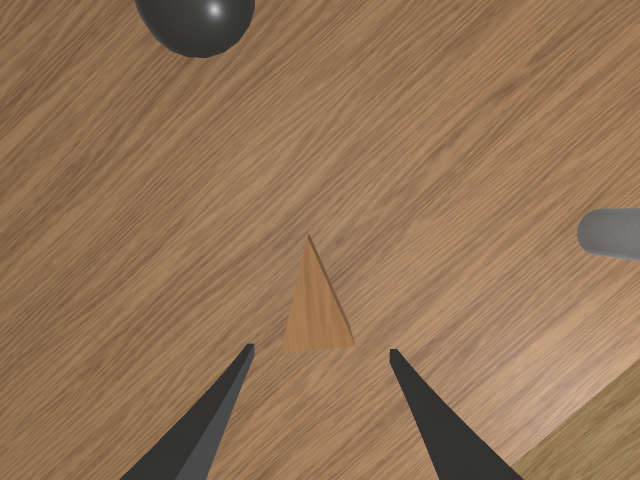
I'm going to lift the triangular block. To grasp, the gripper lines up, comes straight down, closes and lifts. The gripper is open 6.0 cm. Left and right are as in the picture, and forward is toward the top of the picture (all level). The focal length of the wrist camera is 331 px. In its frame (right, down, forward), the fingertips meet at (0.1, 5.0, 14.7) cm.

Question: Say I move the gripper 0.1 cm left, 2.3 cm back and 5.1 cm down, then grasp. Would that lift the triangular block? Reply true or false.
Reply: false

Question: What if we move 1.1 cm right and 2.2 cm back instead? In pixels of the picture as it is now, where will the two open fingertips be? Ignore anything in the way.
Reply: (278, 397) and (412, 402)

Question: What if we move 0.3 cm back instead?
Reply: (254, 356) and (389, 362)

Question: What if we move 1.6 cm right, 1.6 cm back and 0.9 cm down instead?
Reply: (291, 374) and (418, 378)

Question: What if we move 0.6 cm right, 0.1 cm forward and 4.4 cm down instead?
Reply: (278, 317) and (382, 321)

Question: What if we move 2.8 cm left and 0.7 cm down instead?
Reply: (195, 343) and (325, 348)

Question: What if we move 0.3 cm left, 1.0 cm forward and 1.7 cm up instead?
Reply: (238, 341) and (391, 347)

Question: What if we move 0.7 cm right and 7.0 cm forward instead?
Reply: (267, 188) and (408, 194)
